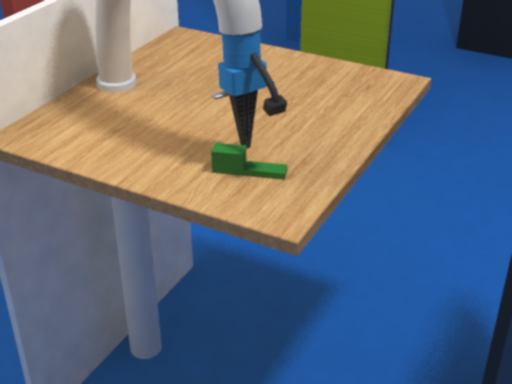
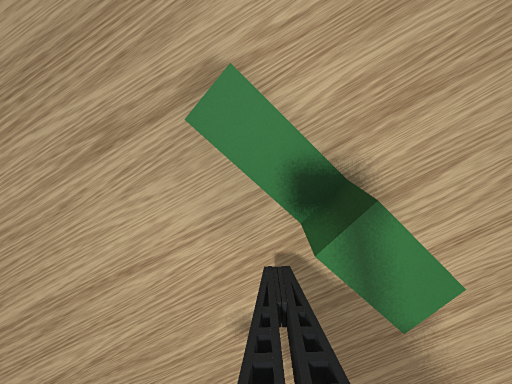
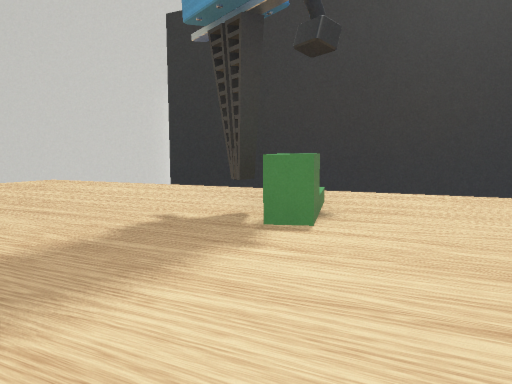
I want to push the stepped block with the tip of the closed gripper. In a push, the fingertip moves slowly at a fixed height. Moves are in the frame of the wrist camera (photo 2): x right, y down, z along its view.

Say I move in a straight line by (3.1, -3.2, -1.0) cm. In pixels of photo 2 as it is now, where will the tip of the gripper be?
(343, 216)

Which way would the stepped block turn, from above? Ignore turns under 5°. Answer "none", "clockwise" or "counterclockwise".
clockwise

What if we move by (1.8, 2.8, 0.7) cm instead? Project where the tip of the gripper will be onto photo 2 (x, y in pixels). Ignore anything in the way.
(308, 325)

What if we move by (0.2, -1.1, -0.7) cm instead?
(281, 259)

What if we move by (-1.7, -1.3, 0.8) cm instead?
(244, 248)
